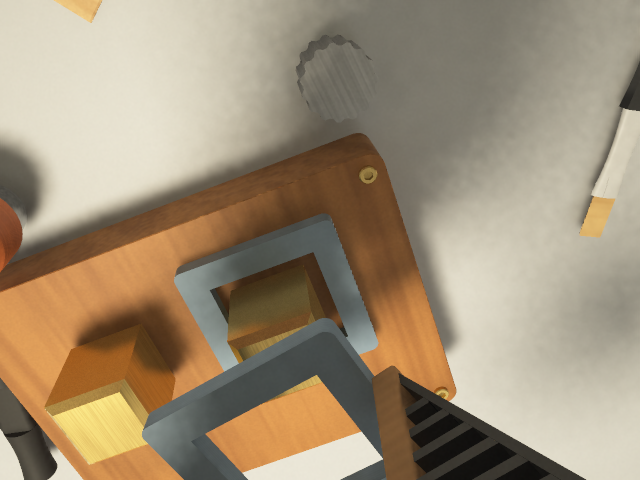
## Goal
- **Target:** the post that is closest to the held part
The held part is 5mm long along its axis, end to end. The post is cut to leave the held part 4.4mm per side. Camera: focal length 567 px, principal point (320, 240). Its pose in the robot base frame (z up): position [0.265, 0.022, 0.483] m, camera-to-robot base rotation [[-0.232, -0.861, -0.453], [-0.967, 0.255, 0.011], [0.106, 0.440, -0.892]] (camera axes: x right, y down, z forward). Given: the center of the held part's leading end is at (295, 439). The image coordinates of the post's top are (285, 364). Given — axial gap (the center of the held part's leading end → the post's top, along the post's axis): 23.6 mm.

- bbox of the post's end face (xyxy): [237, 324, 331, 402]
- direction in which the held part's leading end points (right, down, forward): [-0.01, -0.41, 0.91]
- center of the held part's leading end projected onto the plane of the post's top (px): (289, 371)
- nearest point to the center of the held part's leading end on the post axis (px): (291, 432)

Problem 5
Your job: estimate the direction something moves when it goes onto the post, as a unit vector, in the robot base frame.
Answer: [0.00, 0.00, -1.00]

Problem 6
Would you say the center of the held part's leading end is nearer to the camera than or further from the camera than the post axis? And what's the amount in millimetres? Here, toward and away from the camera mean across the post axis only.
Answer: 2.4 mm further

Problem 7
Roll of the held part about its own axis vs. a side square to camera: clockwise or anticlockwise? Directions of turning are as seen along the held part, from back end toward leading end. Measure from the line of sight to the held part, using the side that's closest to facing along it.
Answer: anticlockwise

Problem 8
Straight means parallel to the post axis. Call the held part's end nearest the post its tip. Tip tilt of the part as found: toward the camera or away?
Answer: As found, the tip is tilted 2.4° away from the camera.

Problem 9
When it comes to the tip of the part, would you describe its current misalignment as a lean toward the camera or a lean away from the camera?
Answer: Away

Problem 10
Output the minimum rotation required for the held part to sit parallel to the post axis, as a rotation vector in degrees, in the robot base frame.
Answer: [5, -3, 0]

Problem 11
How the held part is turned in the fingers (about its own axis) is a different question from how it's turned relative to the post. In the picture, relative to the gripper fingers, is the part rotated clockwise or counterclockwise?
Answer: It's rotated clockwise.

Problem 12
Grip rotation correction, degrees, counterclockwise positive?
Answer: +6.8°

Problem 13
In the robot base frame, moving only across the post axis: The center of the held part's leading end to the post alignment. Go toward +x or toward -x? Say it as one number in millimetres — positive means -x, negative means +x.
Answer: -2.5

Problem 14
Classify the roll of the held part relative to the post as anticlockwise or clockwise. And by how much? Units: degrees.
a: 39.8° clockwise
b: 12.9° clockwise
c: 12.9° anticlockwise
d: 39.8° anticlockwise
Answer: c

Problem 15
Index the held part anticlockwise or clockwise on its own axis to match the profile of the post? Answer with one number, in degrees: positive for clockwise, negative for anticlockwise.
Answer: 12.9
